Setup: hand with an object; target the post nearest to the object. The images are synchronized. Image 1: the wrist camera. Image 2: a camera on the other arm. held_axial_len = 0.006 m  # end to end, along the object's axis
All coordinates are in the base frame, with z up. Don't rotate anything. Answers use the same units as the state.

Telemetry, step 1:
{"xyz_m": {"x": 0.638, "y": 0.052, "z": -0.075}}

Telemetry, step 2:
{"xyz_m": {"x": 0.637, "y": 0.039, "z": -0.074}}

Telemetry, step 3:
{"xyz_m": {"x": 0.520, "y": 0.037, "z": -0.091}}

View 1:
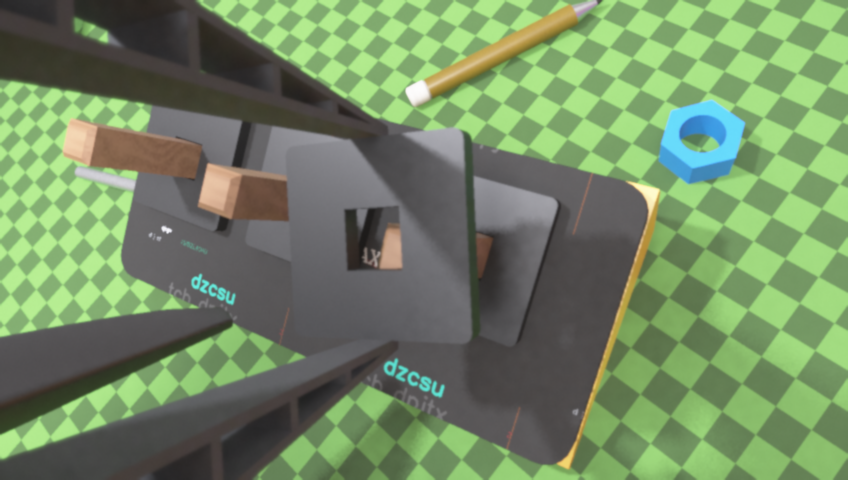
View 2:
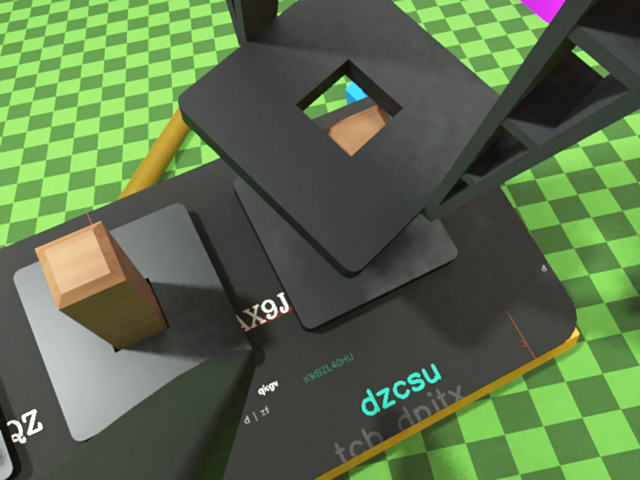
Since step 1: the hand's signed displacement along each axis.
{"x": -0.118, "y": -0.015, "z": -0.016}
